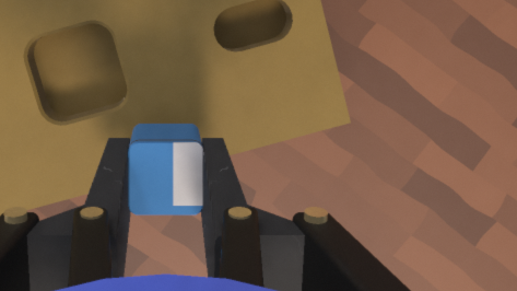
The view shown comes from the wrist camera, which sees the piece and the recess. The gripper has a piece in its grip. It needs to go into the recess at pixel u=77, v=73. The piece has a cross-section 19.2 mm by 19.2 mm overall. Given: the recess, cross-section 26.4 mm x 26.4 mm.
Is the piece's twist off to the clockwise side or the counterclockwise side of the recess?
clockwise
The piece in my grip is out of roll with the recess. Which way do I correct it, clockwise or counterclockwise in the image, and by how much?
Counterclockwise, by 16°.
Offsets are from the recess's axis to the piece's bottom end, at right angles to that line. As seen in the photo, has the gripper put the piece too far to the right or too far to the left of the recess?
It has put it too far to the right.
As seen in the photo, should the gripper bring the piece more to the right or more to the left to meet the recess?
It should bring it more to the left.
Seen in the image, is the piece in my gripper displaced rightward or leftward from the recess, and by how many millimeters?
Rightward, 26 mm
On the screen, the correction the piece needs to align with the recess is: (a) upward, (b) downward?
(a) upward
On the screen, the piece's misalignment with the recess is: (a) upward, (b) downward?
(b) downward
